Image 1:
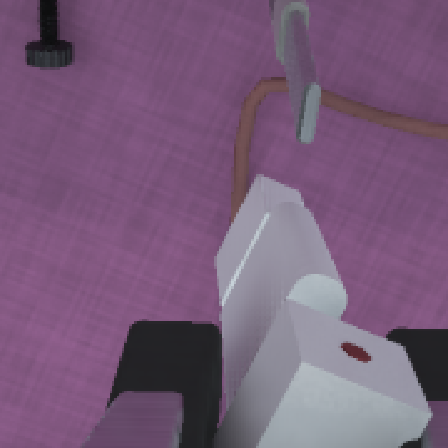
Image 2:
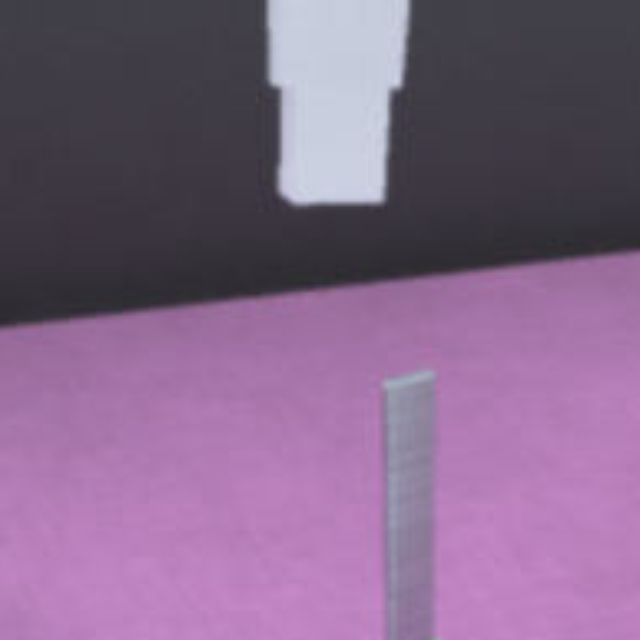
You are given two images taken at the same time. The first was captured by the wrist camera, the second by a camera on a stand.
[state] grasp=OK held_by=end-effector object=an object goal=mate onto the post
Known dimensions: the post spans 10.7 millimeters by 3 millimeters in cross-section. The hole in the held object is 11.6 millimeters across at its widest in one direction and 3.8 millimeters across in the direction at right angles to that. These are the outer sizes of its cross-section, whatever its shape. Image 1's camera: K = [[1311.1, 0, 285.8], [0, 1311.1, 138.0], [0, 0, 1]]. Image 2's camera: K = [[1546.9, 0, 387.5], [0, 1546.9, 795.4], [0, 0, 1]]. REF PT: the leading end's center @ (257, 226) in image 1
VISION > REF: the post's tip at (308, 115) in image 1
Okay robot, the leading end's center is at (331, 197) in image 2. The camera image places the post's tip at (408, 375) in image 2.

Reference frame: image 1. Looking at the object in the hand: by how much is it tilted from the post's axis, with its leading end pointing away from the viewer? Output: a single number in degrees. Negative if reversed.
2.5
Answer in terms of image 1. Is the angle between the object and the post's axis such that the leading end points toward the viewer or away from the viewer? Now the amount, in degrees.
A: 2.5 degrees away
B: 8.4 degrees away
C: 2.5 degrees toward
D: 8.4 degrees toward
A
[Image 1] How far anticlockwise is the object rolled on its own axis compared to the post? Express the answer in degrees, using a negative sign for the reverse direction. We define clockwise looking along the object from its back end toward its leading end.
-18.1
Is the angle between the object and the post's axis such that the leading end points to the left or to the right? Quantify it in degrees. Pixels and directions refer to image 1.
3.3 degrees left
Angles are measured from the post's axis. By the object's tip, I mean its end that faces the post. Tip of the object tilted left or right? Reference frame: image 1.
Left
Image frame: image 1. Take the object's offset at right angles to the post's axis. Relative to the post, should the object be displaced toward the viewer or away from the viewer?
Toward the viewer
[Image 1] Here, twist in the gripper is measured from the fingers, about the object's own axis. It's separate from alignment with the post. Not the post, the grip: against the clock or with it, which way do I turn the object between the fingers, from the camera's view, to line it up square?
against
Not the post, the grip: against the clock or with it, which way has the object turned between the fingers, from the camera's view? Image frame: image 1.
with
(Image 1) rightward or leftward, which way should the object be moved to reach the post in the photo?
rightward
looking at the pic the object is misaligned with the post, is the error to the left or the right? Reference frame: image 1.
to the left
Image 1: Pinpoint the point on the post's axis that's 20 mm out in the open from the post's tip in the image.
(317, 157)
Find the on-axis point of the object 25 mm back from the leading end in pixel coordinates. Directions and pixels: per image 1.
(272, 294)
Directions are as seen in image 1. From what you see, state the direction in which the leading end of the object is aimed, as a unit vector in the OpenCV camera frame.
[-0.10, -0.29, 0.95]
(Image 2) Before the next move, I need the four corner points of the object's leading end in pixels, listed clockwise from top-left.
(279, 192), (369, 191), (383, 202), (292, 204)
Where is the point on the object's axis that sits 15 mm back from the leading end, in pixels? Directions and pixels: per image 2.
(335, 93)
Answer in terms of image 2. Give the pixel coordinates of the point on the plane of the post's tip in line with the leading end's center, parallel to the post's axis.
(337, 374)
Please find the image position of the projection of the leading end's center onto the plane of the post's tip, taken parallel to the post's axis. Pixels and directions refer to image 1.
(252, 158)
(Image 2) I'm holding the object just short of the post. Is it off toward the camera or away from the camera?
It's off away from the camera.
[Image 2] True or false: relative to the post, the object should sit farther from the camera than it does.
False
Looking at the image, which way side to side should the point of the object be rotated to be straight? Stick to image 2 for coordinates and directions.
Right
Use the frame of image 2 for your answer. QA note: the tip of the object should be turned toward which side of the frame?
Right
